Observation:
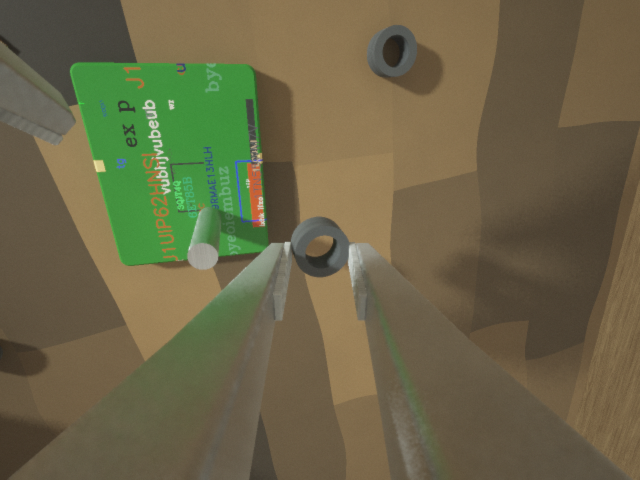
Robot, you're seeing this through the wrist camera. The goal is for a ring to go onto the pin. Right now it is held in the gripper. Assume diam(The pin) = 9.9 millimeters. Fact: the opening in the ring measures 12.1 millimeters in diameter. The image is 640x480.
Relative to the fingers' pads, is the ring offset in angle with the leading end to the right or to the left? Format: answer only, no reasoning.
Left
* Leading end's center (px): (316, 241)
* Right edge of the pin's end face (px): (217, 253)
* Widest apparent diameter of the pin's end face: 31 px
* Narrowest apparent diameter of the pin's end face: 26 px
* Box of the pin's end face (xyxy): [187, 243, 218, 269]
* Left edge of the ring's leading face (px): (290, 246)
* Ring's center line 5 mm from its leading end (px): (320, 247)
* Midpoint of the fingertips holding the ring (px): (320, 251)
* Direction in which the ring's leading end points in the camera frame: [-0.23, -0.38, 0.89]
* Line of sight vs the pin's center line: 26°
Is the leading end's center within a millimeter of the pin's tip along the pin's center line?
Yes
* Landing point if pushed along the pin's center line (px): (316, 241)
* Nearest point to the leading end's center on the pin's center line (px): (202, 256)
